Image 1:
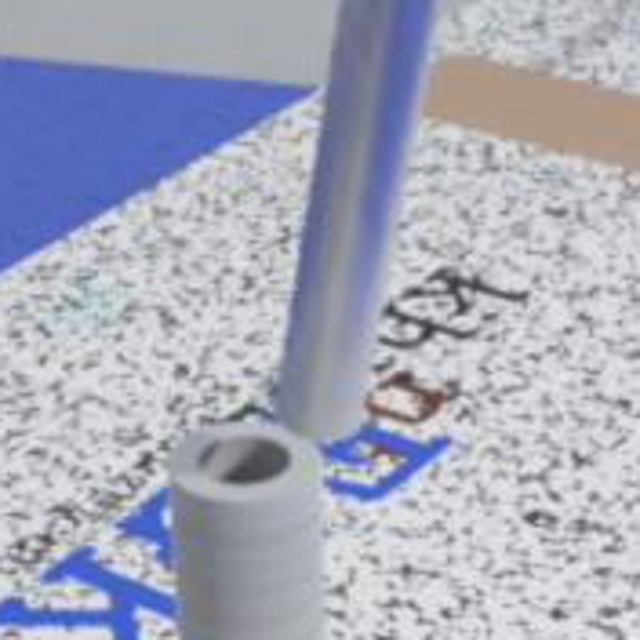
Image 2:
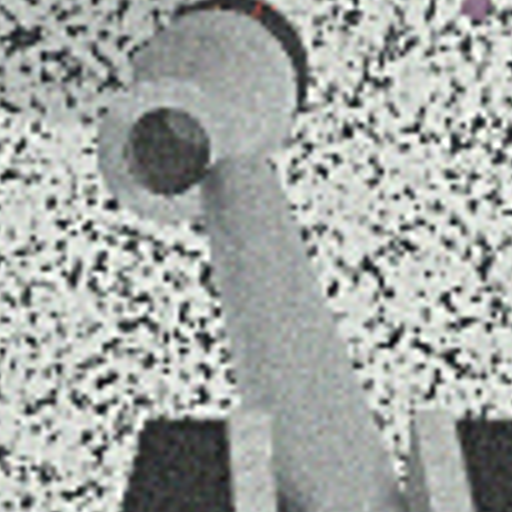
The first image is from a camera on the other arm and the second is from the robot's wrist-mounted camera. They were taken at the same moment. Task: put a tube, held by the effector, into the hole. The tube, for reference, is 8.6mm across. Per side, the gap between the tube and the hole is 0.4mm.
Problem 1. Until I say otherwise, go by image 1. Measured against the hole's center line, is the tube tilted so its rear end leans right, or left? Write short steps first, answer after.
Tip at (317, 415)
30 mm back along its center line: (367, 133)
If it were straight, that would be at (310, 123)
The difference has a component of 55.9 px right
At about 11.36 px/mm, that's 55.9 / 11.36 = 4.9 mm
Its rear end leans asin(4.9 / 30) = 9° that way, so its tip points left
Final answer: Right

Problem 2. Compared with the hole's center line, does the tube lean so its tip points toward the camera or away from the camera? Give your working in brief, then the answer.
If it were straight, the tube would be seen about 60° from end-on
It's seen about 57° from end-on
Its rear end leans 60 - 57 = 3° toward the camera, so its tip points away from the camera
Final answer: Away

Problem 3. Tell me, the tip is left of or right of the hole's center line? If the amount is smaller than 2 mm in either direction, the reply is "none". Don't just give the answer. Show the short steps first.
Tip at (317, 415), hole at (244, 460)
Gap along the axis ≈ 8.2 mm
Pushed straight in, it lands at (318, 488)
Its miss has a component of 73.5 px right
Scale that way ≈ 10.23 px/mm
Offset = 73.5 / 10.23 = 7.2 mm
Final answer: Right

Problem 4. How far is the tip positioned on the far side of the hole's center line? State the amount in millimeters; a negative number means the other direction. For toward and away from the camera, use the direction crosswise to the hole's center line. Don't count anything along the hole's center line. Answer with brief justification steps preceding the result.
Image 1: tip at (317, 415), hole at (244, 460)
Image 2: tip at (240, 194), hole at (167, 152)
Let g be the gap along the axis, d the offset away from image 1's camera, and s the offset to the right in image 1
s ≈ 7.2 mm
In image 1 it looks 3.9 mm out along the axis: 0.85 g + 0.52 d - 0.01 s = 3.9
In image 2 it looks 8.5 mm across the axis (right is positive): -0.88 d + 0.48 s = 8.5
Solving: g = 8.2 mm, d = -5.7 mm
Final answer: -5.7
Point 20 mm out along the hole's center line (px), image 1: (237, 279)
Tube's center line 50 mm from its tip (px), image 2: (274, 308)
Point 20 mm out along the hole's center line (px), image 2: (137, 188)
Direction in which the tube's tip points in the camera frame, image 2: [0.00, -0.36, 0.93]
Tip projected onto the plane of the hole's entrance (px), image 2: (249, 179)
